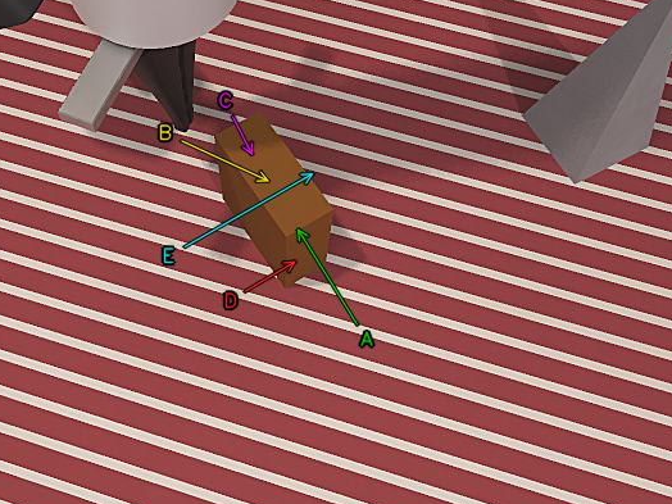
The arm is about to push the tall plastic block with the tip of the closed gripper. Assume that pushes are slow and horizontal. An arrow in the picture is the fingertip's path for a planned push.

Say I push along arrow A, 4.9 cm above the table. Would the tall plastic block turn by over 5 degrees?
No.
